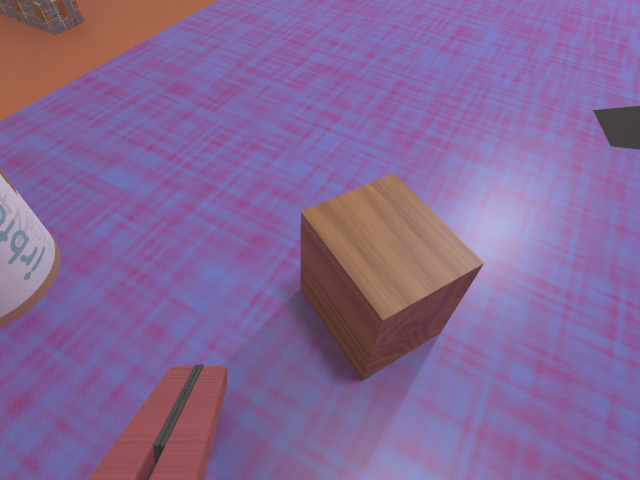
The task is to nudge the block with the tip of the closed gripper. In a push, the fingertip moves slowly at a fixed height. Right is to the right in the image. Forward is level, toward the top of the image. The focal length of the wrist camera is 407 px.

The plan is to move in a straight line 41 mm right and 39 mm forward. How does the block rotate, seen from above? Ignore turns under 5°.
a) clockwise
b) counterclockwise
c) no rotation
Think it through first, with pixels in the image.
The push goes from (199, 373) to (331, 269).
In the image, it goes mostly right.
The center of mass is at (377, 277). Projected to the push's height, it's at (375, 285).
The push's line passes above the center of mass.
Pushing right, above the center of mass, turns it clockwise.
Answer: a

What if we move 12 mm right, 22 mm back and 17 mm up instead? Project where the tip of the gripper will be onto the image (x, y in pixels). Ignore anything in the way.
(221, 440)

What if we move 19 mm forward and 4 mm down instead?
(212, 322)
